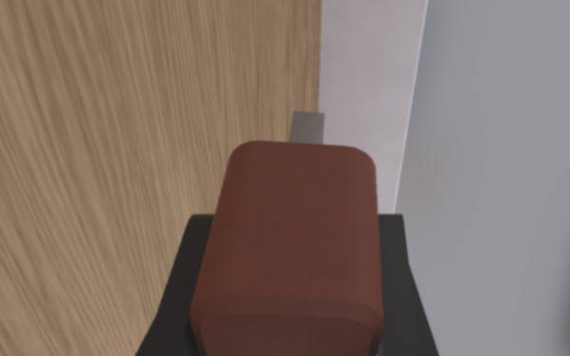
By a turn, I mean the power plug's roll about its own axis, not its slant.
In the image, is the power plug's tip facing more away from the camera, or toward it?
Away
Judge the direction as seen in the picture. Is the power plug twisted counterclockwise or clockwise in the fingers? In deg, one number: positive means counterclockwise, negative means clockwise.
-4
